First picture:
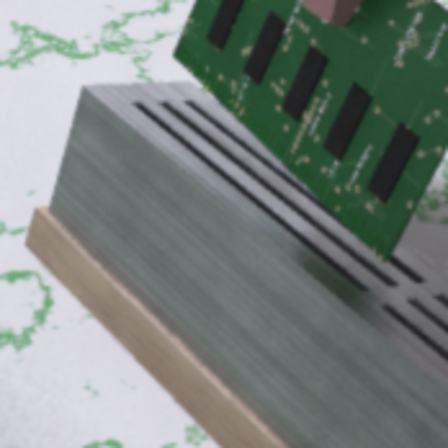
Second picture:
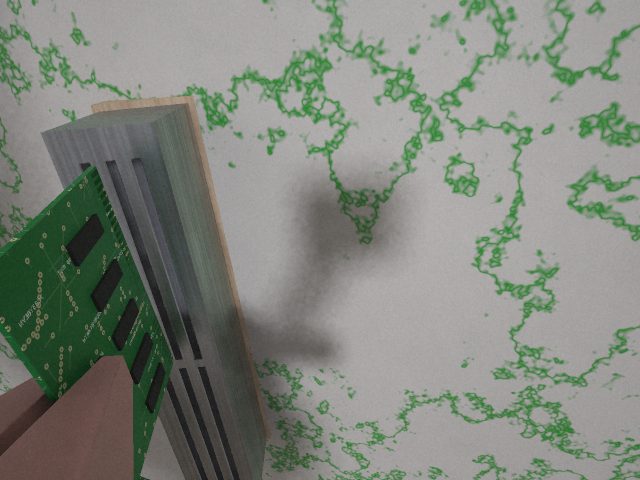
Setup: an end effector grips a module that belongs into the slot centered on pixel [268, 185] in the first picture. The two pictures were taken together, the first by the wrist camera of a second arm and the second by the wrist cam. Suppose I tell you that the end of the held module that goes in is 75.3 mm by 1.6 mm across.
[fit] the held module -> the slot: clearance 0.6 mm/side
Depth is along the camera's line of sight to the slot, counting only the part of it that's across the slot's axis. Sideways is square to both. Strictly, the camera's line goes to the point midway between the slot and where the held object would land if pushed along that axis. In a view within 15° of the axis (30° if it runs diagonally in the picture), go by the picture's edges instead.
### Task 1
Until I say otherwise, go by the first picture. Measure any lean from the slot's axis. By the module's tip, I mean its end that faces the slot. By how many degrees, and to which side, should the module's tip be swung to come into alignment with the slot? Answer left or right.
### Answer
6.3 degrees, right
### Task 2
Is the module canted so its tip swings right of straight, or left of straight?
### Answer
Left
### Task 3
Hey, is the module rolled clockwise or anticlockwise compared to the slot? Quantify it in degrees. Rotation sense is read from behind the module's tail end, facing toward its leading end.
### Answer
1.2 deg clockwise
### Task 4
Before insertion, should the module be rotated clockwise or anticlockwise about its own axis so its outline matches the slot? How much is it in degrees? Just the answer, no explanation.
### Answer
1.2 deg anticlockwise
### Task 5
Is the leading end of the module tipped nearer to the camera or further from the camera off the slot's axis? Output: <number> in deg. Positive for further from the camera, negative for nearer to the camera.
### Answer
1.5
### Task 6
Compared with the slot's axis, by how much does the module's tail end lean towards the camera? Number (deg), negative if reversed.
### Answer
1.5
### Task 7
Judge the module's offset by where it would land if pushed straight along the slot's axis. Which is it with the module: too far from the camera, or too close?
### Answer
Too far from the camera, 1.9 mm.
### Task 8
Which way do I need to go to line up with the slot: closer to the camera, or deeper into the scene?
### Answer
Closer to the camera.
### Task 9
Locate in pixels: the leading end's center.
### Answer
[270, 150]
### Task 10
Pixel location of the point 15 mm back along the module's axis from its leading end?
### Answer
[299, 89]
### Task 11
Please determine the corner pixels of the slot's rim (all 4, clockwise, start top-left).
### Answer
[159, 103], [168, 102], [397, 283], [387, 284]
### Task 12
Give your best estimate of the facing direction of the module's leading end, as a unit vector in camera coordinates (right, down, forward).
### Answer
[-0.34, 0.85, 0.41]
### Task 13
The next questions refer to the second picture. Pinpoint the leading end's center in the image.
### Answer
[139, 279]
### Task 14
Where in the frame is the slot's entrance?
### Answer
[149, 274]
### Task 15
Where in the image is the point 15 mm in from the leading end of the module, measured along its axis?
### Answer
[122, 313]
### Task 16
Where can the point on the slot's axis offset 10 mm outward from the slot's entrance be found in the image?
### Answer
[136, 292]
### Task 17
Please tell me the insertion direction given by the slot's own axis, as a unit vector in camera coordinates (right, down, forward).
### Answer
[-0.01, -0.47, 0.88]
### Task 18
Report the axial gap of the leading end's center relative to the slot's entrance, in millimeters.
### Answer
6.8
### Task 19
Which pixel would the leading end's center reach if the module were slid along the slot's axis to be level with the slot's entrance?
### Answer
[147, 267]
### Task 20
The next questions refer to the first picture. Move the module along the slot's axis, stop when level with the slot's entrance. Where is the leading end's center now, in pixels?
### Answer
[261, 179]
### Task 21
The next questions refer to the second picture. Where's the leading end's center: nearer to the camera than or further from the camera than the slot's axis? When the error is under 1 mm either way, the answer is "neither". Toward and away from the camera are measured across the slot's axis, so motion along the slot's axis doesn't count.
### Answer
nearer
